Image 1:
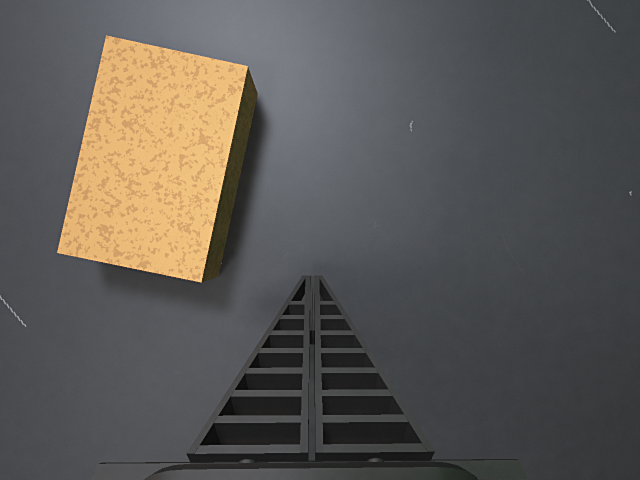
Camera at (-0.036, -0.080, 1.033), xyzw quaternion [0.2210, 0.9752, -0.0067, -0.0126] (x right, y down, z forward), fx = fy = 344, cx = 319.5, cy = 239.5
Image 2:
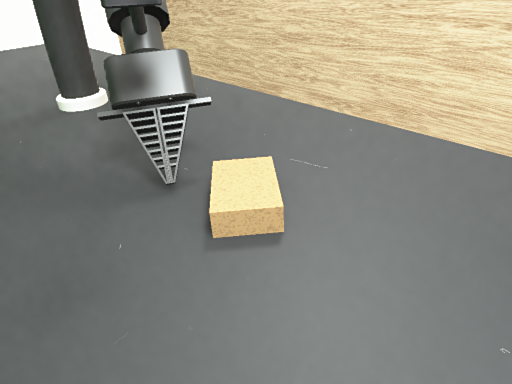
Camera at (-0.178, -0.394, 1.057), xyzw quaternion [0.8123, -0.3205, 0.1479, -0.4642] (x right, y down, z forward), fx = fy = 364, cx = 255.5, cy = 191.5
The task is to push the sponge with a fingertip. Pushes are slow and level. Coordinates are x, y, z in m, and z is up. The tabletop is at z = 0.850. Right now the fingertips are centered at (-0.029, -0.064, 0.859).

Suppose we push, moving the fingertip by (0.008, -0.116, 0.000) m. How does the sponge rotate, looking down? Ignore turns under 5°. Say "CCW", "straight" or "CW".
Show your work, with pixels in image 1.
The push goes from (312, 282) to (198, 82).
In image 1, it goes mostly up.
The center of mass is at (166, 165). Projected to the push's height, it's at (171, 168).
The push's line passes right of the center of mass.
Pushing up, right of the center of mass, turns it counterclockwise.
Answer: CCW

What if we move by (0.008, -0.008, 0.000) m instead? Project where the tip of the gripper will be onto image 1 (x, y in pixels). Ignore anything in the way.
(290, 275)

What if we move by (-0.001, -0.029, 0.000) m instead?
(289, 230)
